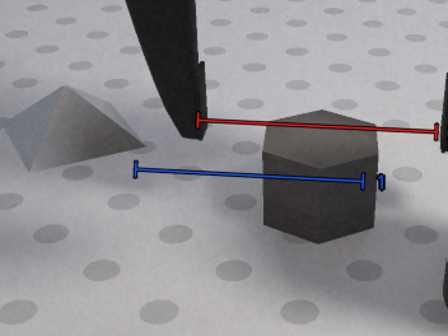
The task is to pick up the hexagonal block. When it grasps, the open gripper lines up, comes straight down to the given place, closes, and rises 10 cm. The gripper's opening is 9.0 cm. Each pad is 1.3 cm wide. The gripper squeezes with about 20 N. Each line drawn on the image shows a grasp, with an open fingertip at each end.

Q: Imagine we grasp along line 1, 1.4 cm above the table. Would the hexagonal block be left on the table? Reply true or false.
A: true
